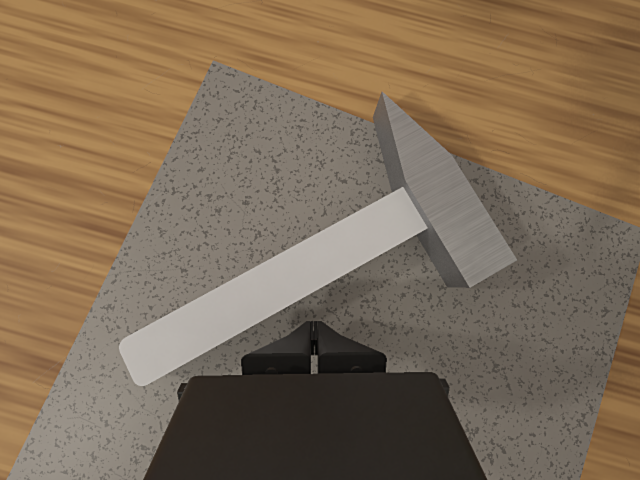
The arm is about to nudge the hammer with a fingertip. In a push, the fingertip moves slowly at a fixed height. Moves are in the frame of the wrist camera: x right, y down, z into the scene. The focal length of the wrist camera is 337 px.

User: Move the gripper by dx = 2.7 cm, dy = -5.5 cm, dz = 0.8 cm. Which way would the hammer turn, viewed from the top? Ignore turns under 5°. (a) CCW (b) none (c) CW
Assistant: c
